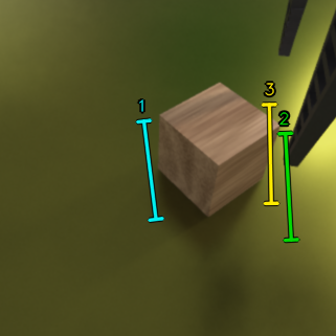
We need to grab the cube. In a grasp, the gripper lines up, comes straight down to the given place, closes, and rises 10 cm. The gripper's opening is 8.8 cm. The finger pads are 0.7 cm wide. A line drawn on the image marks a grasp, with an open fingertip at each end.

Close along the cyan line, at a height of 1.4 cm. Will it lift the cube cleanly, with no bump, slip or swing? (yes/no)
no
